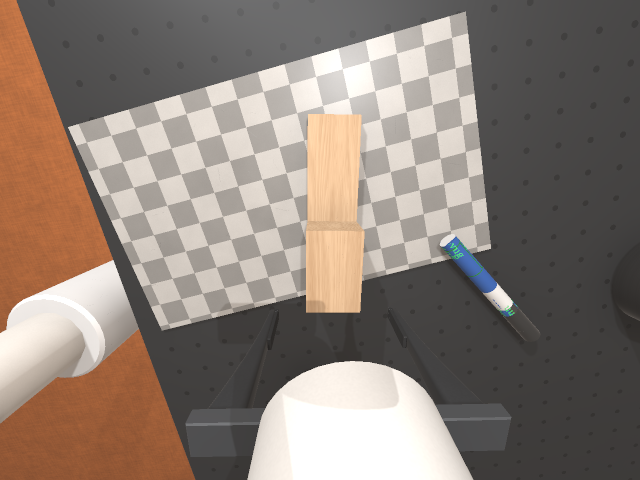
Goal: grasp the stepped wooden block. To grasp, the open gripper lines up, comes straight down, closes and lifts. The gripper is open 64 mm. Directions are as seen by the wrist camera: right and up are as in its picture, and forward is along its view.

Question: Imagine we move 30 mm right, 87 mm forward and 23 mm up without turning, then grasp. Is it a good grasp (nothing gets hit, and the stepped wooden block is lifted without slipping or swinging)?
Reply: No.
